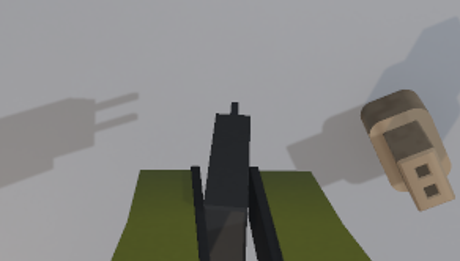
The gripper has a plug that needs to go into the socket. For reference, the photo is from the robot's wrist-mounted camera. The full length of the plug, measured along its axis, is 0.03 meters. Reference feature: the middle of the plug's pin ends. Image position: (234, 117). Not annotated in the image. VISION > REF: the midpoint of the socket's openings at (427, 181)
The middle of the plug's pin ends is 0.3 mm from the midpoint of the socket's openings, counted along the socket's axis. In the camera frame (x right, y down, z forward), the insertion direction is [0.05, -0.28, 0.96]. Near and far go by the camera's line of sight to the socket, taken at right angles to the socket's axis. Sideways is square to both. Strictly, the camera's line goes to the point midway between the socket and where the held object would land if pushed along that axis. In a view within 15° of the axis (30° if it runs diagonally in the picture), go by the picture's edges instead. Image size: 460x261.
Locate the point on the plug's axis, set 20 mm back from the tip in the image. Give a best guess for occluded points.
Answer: (228, 190)

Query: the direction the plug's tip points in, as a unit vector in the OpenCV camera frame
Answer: [0.15, -0.24, 0.96]

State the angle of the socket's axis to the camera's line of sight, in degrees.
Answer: 35

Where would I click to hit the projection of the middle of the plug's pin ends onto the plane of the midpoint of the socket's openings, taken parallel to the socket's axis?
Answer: (234, 116)

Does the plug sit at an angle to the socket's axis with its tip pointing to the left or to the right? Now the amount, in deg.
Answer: 5 degrees right

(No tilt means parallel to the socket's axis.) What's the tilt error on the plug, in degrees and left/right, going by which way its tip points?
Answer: 5° right

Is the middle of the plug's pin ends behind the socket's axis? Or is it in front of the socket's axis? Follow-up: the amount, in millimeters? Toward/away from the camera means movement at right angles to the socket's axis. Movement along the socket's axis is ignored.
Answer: 19.0 mm in front

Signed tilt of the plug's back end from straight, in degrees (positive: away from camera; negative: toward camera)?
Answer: -5°

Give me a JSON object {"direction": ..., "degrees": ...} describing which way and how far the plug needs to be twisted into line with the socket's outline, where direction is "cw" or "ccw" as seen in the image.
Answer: {"direction": "ccw", "degrees": 25}

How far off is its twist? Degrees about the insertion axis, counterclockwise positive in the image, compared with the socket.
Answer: -25

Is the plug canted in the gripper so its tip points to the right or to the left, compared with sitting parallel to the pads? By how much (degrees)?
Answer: 7 degrees right

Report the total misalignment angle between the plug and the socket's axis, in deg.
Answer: 7
